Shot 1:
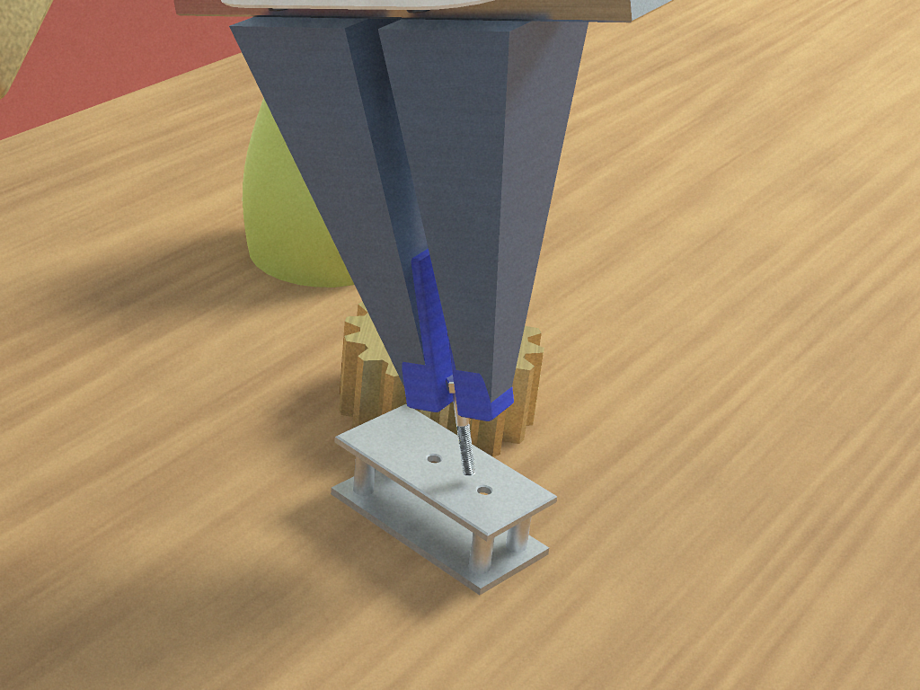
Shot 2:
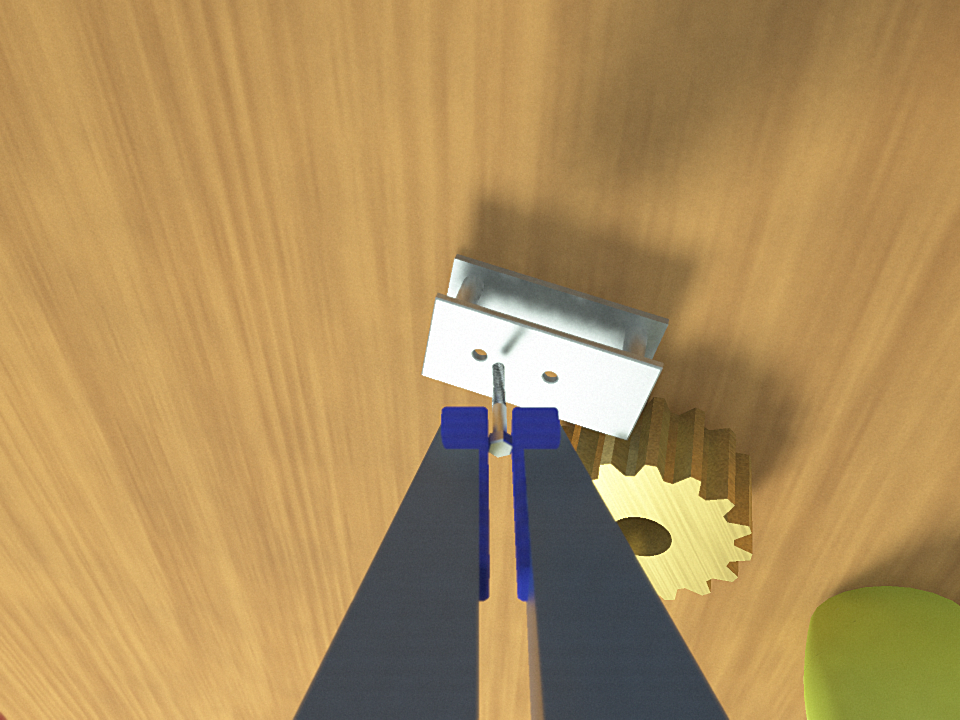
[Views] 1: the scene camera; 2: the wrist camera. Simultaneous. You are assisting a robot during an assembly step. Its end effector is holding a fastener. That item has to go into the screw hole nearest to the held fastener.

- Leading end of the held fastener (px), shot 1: (469, 473)
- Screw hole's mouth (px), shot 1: (484, 489)
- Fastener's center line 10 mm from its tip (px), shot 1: (464, 434)
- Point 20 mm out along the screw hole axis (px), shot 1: (493, 416)
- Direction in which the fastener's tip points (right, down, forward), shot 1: [0.12, 0.92, 0.38]
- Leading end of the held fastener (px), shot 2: (498, 366)
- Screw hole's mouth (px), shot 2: (479, 355)
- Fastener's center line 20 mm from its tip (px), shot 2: (499, 433)
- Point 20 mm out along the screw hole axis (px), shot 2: (454, 418)
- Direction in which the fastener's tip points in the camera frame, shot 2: [0.00, -0.66, 0.75]
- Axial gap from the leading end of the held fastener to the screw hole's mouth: 2.1 mm
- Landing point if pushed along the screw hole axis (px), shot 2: (500, 360)
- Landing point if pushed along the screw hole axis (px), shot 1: (468, 481)
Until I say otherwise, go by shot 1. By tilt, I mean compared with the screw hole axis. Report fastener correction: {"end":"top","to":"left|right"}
{"end":"top","to":"right"}
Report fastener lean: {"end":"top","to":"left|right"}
{"end":"top","to":"left"}
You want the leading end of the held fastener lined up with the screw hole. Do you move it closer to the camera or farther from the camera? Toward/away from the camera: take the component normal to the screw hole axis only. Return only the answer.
Closer
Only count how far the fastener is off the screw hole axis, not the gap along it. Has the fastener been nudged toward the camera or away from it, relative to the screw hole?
Away from it
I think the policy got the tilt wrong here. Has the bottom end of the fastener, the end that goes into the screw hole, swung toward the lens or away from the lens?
toward
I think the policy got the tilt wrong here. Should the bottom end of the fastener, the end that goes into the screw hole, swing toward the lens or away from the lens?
away
